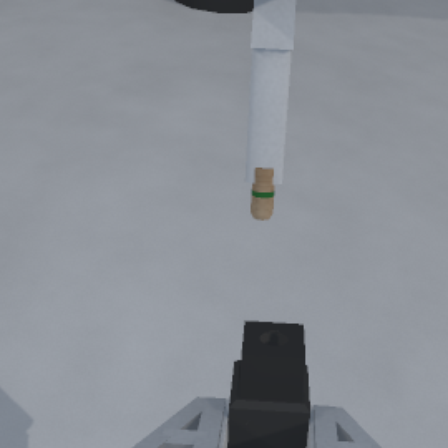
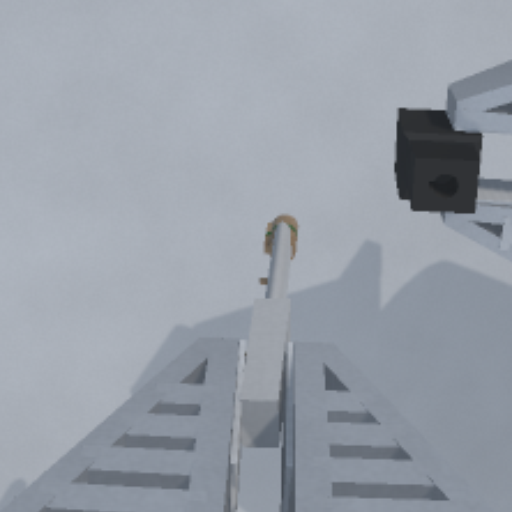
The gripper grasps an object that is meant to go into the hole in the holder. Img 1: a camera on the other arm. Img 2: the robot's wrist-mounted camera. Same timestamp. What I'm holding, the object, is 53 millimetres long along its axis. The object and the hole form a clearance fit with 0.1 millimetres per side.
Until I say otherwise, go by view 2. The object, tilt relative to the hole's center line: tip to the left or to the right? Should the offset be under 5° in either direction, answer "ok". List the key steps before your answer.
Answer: Tip at [285, 223]
50 mm back along its center line: [261, 409]
If it were straight, that would be at [261, 409]
The difference has a component of 0.0 px to the left
At about 9.05 px/mm, that's 0.0 / 9.05 = 0.0 mm
Its rear end leans asin(0.0 / 50) = 0° that way
So: ok
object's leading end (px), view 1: [261, 217]
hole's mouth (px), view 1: [273, 338]
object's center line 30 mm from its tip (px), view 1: [271, 53]
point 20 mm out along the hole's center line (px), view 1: [283, 215]
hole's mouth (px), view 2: [445, 186]
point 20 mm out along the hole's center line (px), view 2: [459, 236]
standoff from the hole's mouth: 10.6 mm
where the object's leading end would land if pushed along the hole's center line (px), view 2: [288, 198]
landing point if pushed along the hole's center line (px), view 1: [258, 270]
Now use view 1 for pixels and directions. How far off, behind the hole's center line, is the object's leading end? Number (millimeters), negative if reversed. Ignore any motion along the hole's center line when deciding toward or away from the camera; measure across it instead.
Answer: 25.9
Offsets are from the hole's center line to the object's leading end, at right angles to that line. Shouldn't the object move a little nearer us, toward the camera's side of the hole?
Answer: Yes
